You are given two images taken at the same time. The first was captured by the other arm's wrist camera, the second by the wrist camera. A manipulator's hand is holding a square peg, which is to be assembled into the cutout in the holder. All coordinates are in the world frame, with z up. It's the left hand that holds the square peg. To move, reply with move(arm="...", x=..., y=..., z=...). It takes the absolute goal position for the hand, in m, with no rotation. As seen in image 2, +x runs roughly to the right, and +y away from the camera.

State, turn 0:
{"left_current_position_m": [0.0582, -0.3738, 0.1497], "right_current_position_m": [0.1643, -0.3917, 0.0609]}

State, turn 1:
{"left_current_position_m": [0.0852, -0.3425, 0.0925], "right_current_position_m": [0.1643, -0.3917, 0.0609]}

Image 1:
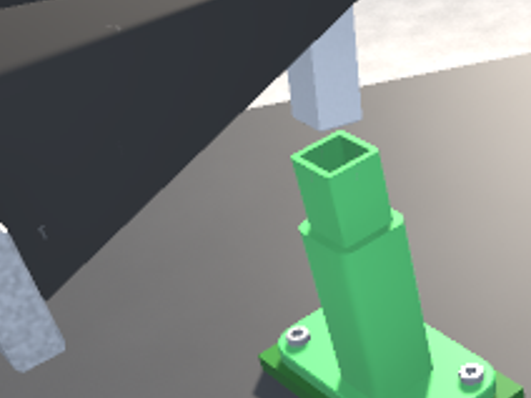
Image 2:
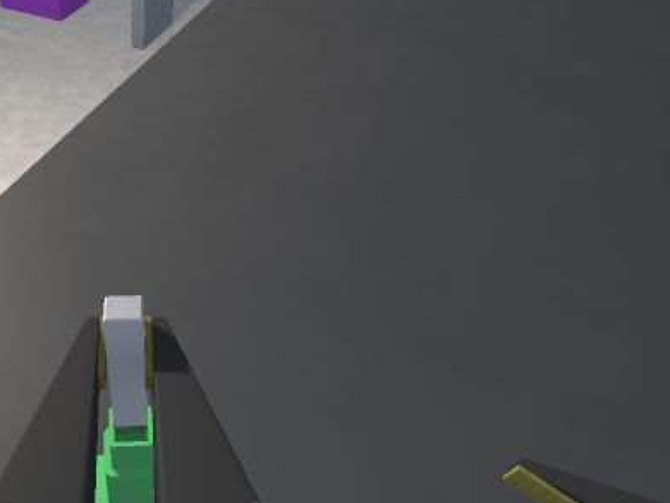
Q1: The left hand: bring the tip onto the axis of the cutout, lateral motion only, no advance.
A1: move(arm="left", x=0.0851, y=-0.3426, z=0.0925)
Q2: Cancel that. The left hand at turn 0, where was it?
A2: [0.0582, -0.3738, 0.1497]
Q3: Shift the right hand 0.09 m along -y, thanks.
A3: move(arm="right", x=0.1643, y=-0.4817, z=0.0609)
